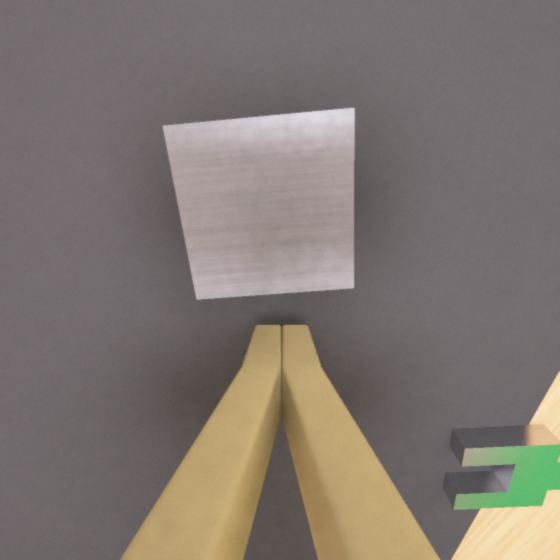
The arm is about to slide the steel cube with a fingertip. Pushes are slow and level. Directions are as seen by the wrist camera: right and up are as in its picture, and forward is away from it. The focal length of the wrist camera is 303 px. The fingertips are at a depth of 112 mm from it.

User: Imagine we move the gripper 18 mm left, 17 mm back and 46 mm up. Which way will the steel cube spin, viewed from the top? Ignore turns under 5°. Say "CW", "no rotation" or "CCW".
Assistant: CW

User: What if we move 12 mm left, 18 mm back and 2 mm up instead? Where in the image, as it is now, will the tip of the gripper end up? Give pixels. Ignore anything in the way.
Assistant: (242, 356)

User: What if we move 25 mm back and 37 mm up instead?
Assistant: (282, 241)

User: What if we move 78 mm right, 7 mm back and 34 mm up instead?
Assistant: (504, 257)
